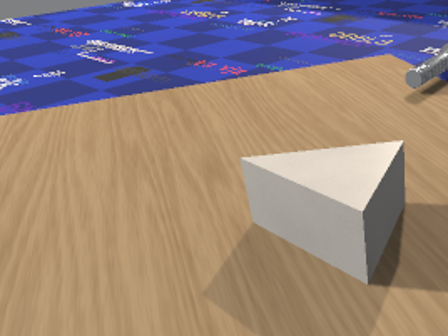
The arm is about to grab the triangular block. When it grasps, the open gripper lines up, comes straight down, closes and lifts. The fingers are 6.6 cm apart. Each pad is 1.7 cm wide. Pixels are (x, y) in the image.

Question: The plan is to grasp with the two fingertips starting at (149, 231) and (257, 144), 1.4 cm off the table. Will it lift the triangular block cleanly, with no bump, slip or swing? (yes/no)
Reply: no
